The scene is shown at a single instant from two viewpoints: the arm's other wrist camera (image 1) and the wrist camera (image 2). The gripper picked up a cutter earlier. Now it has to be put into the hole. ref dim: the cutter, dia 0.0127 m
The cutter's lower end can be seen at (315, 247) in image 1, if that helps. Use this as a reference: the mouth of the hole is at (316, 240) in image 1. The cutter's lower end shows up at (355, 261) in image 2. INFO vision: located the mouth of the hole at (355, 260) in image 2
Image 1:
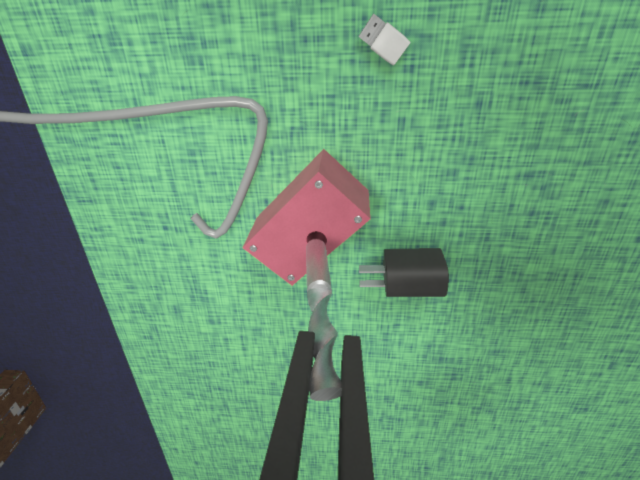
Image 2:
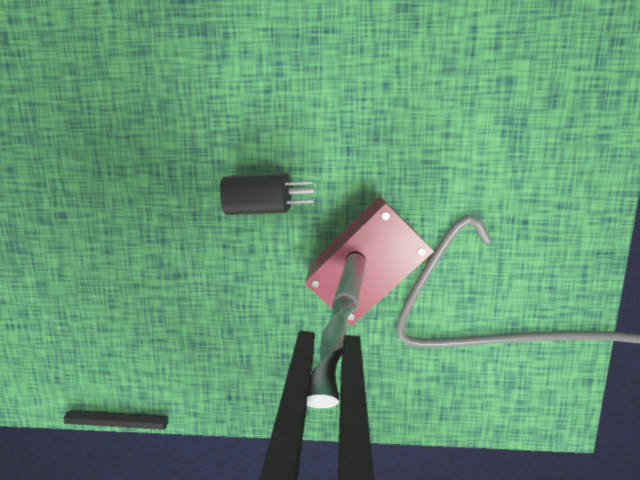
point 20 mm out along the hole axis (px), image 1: (313, 257)
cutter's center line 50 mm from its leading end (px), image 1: (319, 288)
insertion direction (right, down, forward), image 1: [0.08, -0.50, 0.86]
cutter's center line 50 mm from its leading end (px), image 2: (345, 300)
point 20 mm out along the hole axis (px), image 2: (356, 270)
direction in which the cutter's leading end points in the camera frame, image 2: [0.19, -0.33, 0.92]
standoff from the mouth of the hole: 6.9 mm
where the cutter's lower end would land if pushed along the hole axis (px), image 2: (355, 258)
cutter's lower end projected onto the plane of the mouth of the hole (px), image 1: (316, 241)

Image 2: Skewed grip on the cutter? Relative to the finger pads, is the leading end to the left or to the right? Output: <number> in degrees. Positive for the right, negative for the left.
6.8

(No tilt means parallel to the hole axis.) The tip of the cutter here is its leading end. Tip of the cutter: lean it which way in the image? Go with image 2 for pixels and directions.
Left

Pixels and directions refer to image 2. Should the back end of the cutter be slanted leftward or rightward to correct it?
It should be slanted rightward.

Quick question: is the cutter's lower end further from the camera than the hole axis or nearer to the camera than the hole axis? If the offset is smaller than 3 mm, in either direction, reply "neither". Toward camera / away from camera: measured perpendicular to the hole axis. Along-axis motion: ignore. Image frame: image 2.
neither

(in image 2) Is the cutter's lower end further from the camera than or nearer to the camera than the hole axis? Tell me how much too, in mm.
nearer, 1.3 mm

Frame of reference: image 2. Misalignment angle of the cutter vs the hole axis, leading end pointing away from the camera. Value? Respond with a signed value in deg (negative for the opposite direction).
-6.5

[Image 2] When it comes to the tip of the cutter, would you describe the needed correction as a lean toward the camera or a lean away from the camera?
Away

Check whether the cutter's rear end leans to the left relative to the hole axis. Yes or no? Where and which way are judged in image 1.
no

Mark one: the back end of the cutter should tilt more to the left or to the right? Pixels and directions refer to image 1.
left
